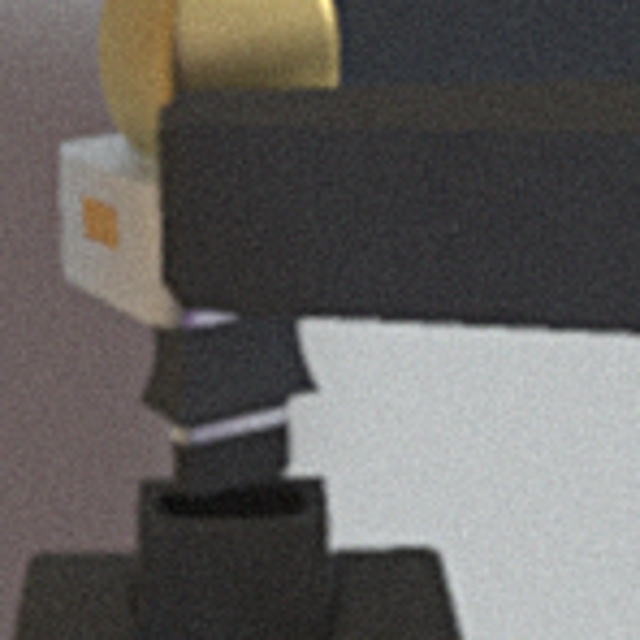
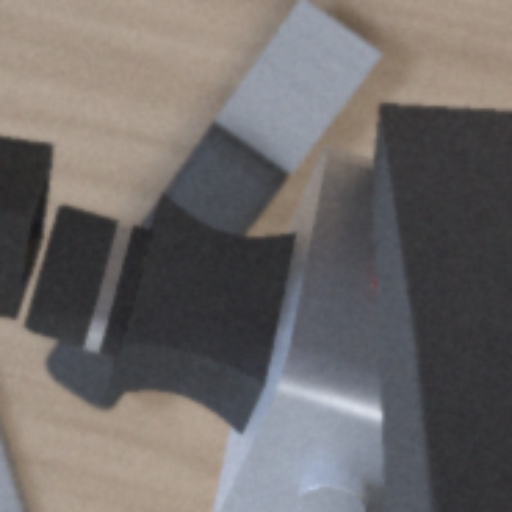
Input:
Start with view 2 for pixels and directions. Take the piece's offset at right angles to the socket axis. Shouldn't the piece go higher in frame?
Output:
Yes

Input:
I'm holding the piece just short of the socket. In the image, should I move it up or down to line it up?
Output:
up

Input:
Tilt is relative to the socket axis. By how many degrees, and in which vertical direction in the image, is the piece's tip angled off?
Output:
8° up

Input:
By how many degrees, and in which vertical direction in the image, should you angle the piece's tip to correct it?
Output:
8° down

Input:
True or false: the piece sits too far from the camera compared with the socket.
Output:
True

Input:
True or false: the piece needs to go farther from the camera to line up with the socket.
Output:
False

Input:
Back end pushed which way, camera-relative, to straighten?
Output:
Toward the camera.
